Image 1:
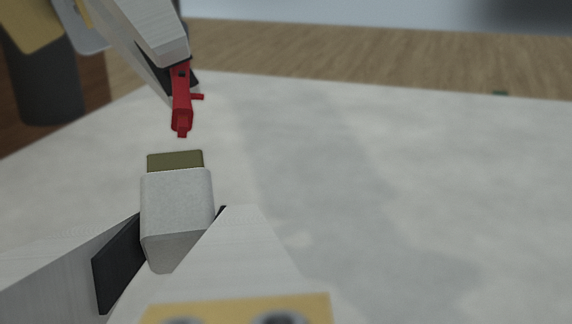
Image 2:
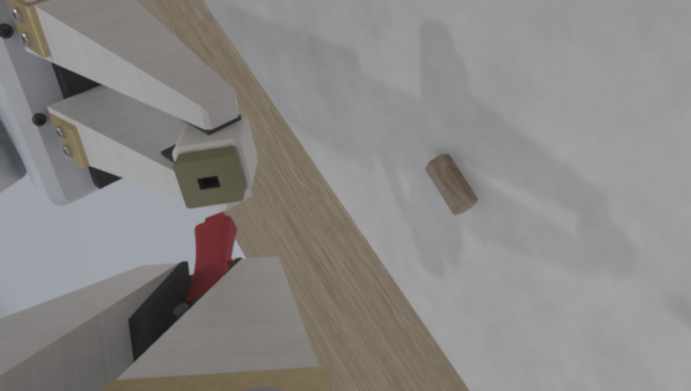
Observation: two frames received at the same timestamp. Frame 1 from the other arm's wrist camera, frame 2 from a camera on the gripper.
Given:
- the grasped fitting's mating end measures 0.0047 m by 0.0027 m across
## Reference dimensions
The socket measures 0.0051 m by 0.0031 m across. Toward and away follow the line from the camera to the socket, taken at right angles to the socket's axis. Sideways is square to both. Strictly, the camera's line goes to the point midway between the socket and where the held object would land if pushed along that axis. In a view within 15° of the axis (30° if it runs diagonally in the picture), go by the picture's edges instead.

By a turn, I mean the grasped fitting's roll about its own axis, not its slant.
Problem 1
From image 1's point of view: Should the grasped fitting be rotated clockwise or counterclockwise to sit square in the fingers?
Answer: counterclockwise
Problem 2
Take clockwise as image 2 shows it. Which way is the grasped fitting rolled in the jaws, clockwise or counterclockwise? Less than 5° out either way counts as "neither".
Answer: counterclockwise
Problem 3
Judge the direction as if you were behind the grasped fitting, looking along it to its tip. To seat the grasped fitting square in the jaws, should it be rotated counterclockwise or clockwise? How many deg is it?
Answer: clockwise, 16°
